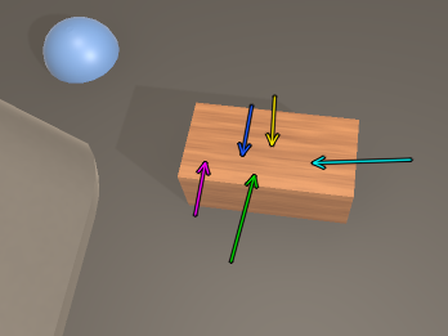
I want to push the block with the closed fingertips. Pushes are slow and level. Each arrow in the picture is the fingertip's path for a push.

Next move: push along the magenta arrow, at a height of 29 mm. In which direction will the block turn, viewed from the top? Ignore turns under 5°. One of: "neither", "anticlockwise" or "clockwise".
clockwise
